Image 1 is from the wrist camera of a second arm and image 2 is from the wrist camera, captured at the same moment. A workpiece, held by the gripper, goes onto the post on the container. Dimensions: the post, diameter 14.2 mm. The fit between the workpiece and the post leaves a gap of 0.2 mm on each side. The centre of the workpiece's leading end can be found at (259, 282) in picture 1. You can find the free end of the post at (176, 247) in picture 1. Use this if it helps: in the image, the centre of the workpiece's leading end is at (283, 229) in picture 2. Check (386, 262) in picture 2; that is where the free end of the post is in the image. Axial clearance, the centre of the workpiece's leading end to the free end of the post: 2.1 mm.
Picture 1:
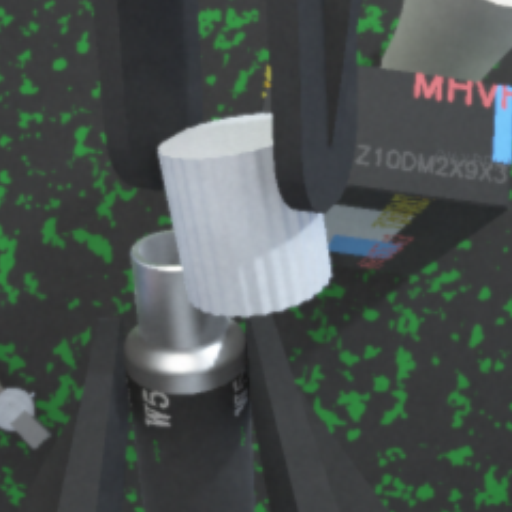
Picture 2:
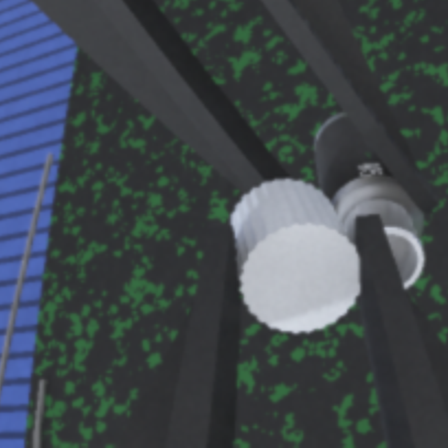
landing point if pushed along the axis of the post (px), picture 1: (259, 296)
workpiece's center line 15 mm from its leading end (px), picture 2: (296, 264)
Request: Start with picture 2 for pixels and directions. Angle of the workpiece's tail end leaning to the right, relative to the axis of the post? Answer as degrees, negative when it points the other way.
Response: 7
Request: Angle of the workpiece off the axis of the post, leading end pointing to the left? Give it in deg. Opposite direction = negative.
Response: 7
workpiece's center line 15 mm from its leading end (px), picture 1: (240, 177)
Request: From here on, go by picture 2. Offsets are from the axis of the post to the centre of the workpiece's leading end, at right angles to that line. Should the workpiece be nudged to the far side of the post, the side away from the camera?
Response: Yes
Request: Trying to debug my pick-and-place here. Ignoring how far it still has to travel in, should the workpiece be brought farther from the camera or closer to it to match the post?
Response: Farther
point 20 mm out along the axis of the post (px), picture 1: (166, 123)
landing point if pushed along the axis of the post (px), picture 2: (283, 224)
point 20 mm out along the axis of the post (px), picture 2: (402, 314)
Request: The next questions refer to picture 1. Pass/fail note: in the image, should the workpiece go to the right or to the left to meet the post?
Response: To the left
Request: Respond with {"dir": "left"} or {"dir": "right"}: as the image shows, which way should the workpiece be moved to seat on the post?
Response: {"dir": "left"}
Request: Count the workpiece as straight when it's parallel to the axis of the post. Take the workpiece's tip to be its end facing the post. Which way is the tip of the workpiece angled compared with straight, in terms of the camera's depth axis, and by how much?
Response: Toward the camera, 4°
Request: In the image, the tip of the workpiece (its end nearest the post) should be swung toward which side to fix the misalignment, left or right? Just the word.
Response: left
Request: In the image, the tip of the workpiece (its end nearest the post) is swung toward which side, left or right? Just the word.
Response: right
